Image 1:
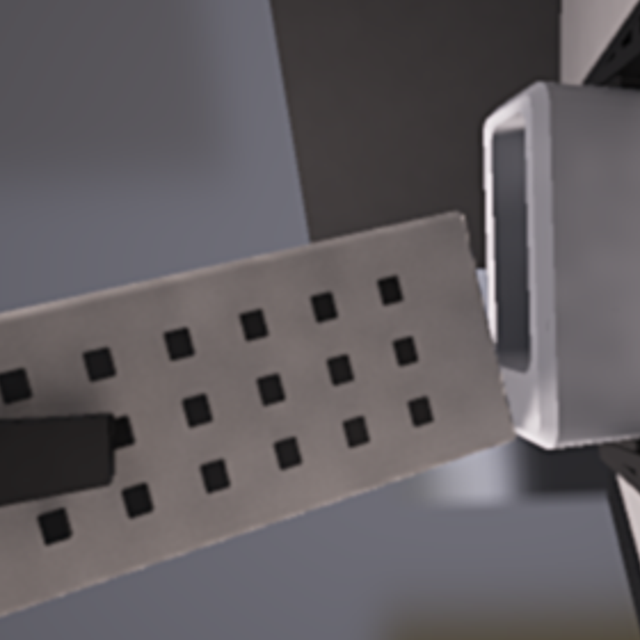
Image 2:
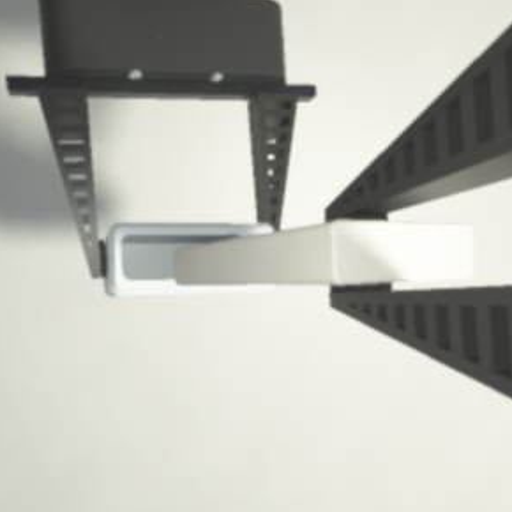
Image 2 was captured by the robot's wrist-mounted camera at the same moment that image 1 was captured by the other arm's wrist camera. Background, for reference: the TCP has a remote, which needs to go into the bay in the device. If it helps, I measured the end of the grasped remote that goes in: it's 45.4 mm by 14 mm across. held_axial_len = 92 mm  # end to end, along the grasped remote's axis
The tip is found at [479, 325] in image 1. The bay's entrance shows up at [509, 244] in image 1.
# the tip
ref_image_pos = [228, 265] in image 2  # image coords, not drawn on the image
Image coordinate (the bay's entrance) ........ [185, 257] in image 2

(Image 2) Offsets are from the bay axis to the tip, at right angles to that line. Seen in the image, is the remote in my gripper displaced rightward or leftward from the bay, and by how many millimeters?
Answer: Rightward, 15.8 mm
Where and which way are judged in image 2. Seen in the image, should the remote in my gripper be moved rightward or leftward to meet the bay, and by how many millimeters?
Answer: Leftward, 15.8 mm
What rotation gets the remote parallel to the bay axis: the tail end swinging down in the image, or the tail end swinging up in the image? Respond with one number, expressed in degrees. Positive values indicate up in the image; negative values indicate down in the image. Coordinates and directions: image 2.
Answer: 2
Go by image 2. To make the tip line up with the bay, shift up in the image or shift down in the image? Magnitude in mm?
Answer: 3.5 mm up
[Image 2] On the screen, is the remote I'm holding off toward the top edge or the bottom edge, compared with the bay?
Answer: bottom
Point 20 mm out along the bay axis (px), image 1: [409, 245]
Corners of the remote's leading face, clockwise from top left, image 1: [444, 220], [462, 212], [517, 438], [495, 425]
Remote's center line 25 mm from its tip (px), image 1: [356, 359]
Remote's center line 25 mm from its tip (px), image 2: [261, 263]
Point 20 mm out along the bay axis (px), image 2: [195, 252]
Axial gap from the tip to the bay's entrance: 5.1 mm
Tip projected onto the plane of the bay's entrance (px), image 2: [225, 266]
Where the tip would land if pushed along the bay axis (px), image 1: [503, 324]
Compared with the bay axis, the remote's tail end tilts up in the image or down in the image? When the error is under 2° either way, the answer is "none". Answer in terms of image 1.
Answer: Down
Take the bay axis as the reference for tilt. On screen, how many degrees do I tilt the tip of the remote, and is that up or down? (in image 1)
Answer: 12°, down
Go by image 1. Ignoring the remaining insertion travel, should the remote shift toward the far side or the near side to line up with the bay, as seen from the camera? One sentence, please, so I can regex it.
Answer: It should shift toward the near side.
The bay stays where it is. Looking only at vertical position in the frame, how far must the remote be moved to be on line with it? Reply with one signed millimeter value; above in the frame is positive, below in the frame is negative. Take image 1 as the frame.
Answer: +15.7 mm
